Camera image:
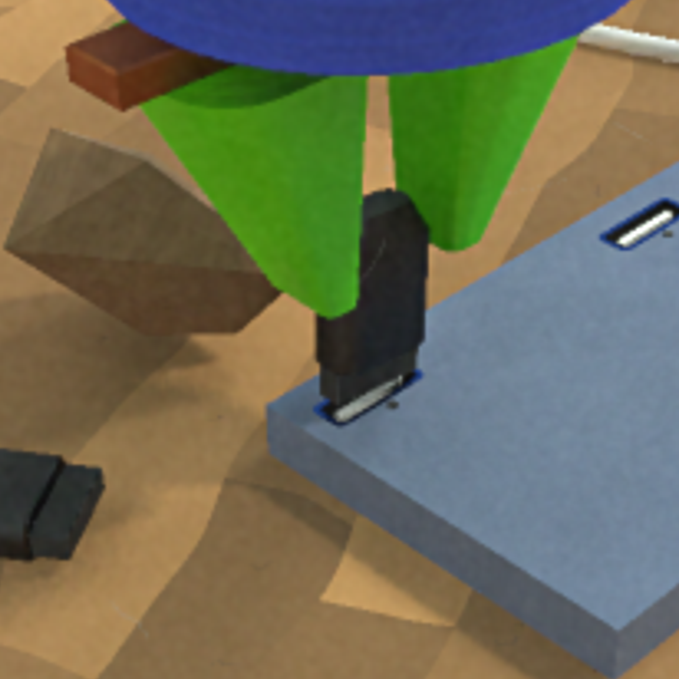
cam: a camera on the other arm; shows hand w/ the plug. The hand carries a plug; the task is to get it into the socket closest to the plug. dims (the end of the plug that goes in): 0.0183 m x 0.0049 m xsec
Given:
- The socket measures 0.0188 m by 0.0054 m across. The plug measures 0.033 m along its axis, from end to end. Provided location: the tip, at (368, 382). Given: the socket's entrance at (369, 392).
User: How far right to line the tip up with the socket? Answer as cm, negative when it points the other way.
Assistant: 0.0

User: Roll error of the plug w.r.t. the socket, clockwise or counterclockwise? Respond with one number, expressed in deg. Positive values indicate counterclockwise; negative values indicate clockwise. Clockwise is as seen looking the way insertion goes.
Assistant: -2.6

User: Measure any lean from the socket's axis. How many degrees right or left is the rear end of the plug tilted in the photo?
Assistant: 2.5° right.

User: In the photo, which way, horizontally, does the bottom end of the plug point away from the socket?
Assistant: Left

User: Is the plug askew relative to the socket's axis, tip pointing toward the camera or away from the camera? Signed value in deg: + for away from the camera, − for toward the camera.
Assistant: -4.5

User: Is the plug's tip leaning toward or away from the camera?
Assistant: It's leaning toward the camera.

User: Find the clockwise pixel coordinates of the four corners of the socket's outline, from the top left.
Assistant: (317, 409), (397, 361), (419, 374), (340, 423)

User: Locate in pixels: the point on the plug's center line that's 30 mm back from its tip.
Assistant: (373, 223)

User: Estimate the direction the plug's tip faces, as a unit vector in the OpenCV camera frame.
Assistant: [-0.01, 0.84, 0.54]

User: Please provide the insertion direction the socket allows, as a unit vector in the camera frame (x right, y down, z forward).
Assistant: [0.04, 0.80, 0.60]

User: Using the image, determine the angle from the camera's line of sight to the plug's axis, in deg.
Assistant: 57.7 degrees

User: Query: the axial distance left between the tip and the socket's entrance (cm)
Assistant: 0.2 cm

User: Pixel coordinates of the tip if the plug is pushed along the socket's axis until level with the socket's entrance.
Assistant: (369, 391)

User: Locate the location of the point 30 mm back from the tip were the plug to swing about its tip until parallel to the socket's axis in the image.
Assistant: (365, 230)
